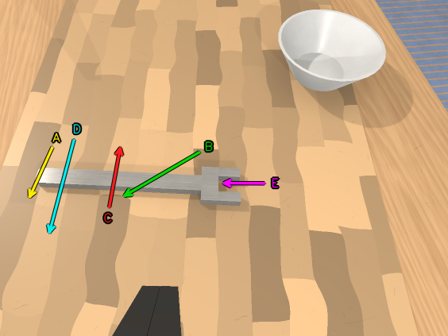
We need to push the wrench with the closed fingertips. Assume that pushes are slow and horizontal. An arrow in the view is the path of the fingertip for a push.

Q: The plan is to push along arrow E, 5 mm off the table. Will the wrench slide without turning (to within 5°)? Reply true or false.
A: true
